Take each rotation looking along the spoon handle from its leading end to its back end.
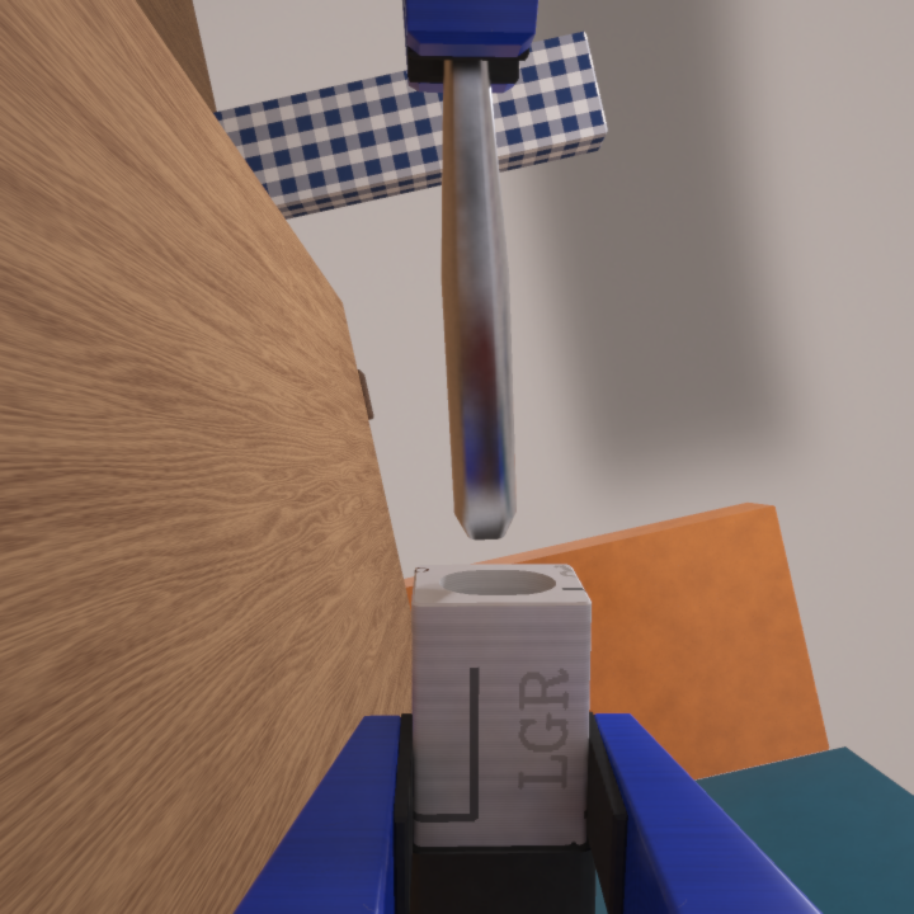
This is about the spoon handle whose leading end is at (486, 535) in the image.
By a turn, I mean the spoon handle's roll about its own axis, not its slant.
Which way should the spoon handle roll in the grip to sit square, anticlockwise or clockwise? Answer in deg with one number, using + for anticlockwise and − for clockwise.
-6
